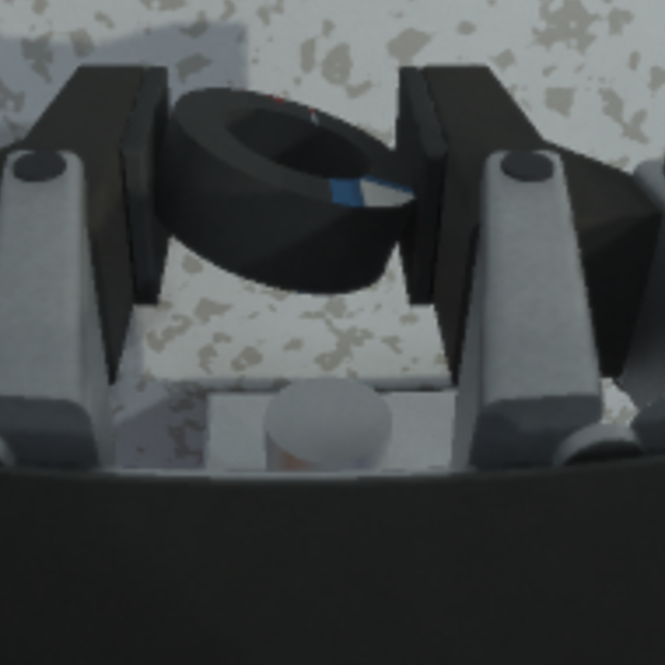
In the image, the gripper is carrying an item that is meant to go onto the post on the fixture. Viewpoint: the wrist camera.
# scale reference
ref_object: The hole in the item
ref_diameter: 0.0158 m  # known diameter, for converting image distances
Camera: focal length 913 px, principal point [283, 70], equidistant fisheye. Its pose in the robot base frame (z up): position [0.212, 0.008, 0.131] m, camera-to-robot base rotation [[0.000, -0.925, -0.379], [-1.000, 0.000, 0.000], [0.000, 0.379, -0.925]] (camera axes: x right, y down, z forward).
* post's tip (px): [328, 417]
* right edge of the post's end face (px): [391, 417]
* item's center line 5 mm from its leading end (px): [283, 184]
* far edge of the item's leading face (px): [268, 177]
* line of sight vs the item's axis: 65 deg
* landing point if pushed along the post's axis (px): [270, 410]
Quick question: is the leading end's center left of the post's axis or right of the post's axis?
left
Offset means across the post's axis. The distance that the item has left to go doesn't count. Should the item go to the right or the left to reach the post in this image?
The right
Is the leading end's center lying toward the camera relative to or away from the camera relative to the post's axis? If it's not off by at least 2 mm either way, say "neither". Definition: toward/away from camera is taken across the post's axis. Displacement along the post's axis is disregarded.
neither
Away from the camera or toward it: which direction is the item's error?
Away from the camera.
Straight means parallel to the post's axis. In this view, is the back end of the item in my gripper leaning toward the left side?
No
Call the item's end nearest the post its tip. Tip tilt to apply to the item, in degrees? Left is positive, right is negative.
-18°
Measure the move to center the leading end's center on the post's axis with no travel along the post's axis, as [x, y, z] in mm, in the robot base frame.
[0.0, -7.0, 1.3]
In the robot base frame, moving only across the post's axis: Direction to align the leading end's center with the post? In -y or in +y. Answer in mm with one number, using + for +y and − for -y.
-7.0
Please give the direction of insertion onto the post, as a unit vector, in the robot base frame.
[-1.00, 0.00, 0.00]
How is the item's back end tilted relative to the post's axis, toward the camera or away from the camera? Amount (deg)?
7 deg away
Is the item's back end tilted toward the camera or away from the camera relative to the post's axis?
away
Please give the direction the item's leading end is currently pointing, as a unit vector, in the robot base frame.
[-0.94, 0.32, 0.10]
